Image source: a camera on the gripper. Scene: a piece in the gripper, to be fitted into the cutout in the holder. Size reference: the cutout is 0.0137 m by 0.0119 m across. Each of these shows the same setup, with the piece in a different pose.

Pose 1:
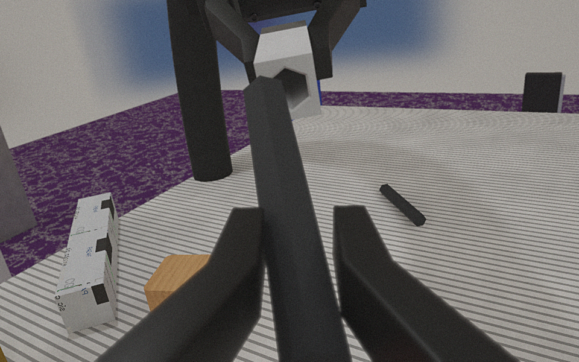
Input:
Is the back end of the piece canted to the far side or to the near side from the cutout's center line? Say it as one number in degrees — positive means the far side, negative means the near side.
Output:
14

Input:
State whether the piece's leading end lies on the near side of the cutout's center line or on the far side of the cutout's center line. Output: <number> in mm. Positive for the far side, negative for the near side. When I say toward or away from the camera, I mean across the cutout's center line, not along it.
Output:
-0.6

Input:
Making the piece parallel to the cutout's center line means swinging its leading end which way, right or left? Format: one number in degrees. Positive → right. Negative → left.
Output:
9
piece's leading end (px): (264, 94)
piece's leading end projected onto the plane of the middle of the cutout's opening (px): (265, 86)

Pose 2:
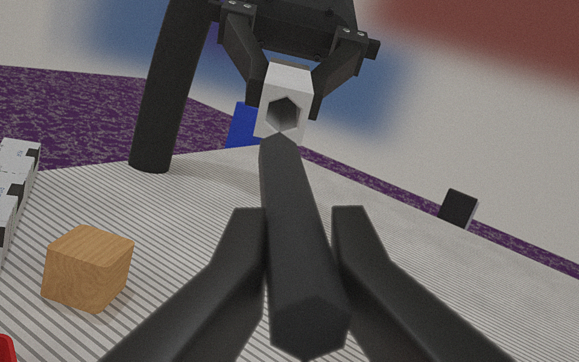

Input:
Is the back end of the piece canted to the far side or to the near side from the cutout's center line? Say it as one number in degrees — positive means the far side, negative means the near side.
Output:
-3

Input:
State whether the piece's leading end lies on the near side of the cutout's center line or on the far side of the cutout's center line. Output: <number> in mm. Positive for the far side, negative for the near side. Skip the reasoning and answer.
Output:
5.7

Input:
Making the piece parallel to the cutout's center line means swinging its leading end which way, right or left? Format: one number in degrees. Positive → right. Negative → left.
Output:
5
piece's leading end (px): (277, 151)
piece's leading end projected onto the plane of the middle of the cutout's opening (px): (279, 130)

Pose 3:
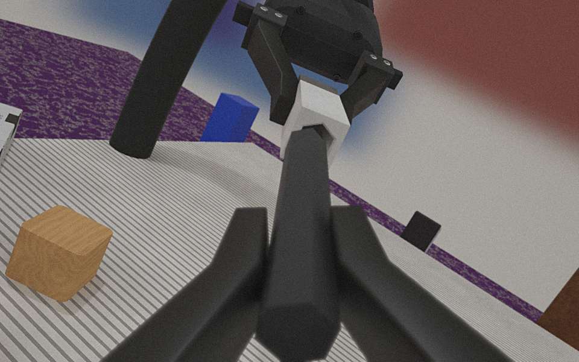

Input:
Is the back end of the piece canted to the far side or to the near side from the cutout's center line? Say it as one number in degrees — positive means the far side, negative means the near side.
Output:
-1

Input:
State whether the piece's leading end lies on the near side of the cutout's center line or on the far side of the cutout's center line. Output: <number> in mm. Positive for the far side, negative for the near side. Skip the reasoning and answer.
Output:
-3.2

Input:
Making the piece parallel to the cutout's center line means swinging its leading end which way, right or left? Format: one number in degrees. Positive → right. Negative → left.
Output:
-2
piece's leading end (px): (305, 146)
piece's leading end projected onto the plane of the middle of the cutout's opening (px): (304, 134)

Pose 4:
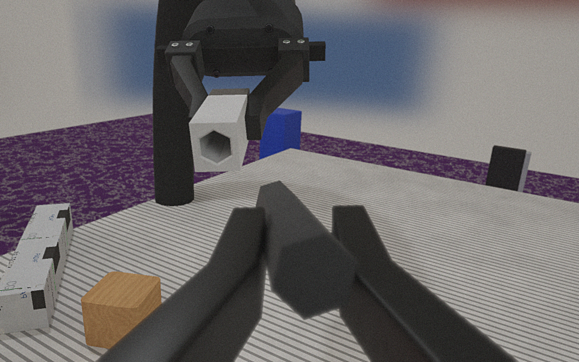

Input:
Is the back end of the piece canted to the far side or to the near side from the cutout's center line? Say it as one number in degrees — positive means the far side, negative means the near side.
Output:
-21

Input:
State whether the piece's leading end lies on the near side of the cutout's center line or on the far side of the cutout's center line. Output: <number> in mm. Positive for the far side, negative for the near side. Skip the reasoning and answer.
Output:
0.2

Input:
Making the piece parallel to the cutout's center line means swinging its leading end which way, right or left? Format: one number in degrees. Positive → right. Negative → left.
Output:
1
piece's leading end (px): (275, 199)
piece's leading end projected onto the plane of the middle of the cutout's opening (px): (277, 164)

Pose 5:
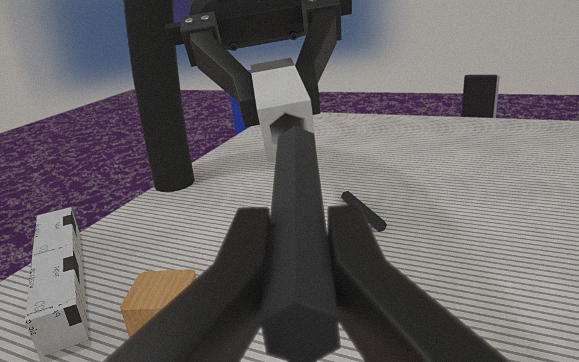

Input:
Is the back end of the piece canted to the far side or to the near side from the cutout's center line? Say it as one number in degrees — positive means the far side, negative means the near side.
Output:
-7

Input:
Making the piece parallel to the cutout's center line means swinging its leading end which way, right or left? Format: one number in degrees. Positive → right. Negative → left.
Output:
-6
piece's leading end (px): (297, 145)
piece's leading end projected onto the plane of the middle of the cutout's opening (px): (292, 131)

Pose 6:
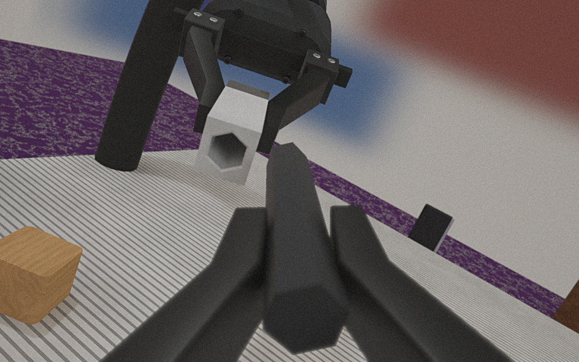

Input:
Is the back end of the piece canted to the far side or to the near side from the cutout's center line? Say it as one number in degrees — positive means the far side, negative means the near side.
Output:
-6

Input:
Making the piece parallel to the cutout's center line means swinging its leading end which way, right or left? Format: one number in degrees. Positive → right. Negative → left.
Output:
2
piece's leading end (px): (286, 160)
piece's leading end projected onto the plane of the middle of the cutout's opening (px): (286, 157)

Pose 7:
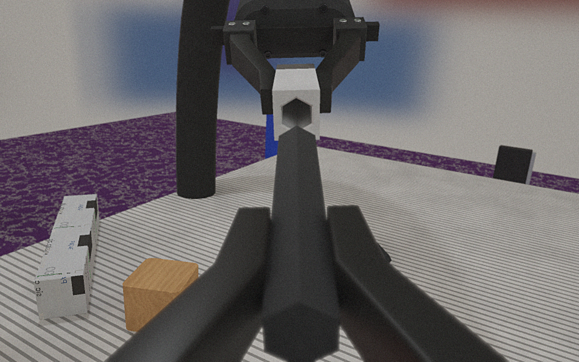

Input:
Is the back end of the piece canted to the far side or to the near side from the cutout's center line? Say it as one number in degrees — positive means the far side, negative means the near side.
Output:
0

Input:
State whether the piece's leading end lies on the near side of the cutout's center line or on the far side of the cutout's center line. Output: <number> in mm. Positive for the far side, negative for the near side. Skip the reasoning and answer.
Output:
0.0

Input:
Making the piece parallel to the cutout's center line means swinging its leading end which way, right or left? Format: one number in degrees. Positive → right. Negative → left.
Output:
0
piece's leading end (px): (297, 145)
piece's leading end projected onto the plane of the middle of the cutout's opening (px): (296, 115)

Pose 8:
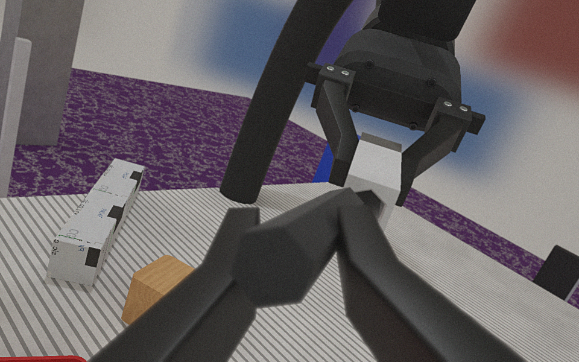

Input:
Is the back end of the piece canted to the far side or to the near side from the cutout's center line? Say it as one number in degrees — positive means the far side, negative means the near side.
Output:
-17

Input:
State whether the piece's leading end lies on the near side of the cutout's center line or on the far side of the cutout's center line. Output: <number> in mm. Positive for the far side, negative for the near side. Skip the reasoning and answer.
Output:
-1.9

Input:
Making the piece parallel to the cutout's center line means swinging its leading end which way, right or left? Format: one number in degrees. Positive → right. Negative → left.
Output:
-4
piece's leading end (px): (343, 206)
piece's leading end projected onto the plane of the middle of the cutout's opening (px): (345, 198)
